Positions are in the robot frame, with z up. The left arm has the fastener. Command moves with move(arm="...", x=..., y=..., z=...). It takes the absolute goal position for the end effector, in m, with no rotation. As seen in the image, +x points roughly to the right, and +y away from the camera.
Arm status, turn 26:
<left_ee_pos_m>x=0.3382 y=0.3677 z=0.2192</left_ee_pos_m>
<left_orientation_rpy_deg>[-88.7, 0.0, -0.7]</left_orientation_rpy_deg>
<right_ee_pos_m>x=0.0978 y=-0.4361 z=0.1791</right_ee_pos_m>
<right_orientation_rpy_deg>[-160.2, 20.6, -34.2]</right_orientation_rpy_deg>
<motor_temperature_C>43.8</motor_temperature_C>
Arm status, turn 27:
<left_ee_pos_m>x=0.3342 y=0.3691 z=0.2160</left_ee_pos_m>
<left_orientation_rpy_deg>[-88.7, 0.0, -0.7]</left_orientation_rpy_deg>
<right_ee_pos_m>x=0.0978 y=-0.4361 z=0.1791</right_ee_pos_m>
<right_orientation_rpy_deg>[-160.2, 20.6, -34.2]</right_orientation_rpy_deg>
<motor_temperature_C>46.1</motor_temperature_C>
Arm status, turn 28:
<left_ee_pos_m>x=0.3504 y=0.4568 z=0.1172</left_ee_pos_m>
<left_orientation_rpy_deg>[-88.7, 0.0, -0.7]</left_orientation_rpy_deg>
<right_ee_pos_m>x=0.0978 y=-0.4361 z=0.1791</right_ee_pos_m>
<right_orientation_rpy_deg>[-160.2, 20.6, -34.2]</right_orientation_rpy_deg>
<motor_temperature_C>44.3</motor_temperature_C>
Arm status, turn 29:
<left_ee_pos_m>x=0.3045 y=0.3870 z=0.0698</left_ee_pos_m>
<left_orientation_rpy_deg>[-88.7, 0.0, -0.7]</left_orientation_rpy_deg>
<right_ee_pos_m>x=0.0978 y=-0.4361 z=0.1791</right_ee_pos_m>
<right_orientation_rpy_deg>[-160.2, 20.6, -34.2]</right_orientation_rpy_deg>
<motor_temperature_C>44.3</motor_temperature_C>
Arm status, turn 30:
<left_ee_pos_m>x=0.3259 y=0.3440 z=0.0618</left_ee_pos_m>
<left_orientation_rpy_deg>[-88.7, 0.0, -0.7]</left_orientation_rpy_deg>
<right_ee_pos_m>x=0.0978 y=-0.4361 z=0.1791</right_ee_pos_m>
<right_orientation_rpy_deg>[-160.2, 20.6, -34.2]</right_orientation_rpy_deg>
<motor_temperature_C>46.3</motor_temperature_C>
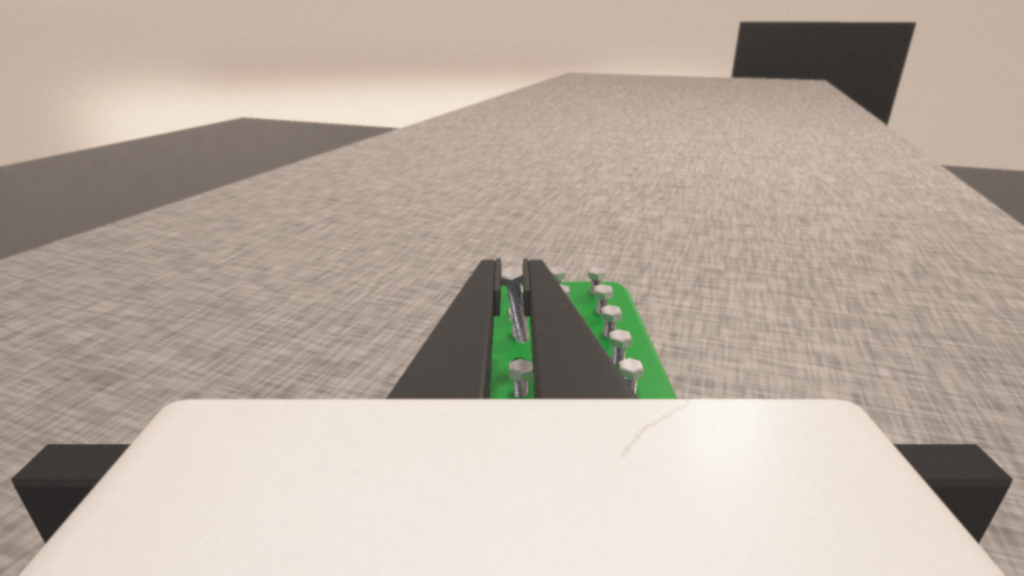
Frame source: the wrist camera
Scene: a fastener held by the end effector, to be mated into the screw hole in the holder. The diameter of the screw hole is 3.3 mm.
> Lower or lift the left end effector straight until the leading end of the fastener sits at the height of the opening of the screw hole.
move(arm="left", x=0.3259, y=0.3440, z=0.0556)

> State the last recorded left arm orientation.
[-88.7, 0.0, -0.7]
